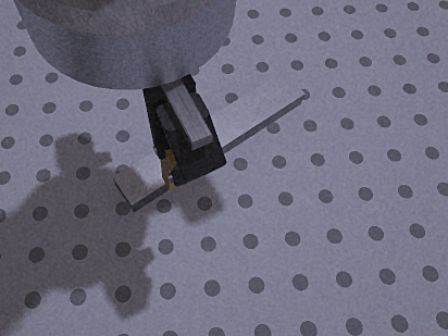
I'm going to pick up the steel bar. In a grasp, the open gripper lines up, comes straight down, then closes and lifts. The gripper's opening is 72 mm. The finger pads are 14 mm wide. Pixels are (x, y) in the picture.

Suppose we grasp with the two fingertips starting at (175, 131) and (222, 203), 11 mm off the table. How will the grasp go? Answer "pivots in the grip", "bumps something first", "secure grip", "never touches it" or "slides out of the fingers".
pivots in the grip
